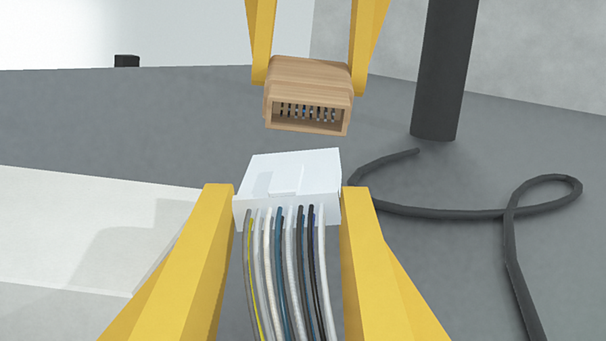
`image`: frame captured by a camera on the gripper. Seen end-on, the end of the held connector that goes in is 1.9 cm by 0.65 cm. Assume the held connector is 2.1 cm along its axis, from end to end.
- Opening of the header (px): (307, 116)
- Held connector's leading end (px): (297, 163)
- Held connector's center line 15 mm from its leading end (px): (289, 197)
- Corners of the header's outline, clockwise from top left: (272, 101), (344, 109), (341, 132), (270, 124)
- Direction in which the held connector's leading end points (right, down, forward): [0.10, -0.45, 0.89]
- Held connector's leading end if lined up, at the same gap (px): (306, 165)
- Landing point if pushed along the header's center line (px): (299, 116)

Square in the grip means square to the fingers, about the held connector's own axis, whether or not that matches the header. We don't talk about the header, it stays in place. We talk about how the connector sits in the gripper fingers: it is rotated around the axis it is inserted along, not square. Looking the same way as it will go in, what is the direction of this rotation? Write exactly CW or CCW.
CCW

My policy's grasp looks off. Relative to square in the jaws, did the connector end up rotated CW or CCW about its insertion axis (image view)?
CCW

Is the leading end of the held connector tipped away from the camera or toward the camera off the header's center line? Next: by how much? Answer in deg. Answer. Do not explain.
0°

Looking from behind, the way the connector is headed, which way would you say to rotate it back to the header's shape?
Clockwise.

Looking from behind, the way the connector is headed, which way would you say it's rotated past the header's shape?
Counterclockwise.

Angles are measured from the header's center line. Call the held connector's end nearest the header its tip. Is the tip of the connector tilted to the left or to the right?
The tip is tilted to the right.

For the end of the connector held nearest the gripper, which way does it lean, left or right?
left

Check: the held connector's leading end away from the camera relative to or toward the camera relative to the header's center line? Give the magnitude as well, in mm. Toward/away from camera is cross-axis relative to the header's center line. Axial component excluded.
0 mm

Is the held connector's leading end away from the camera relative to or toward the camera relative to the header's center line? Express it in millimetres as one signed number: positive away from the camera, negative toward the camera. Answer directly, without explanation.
0

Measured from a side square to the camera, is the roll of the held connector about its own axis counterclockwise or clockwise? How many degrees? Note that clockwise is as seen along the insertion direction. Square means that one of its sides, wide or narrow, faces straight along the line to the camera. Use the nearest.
Counterclockwise, 20°
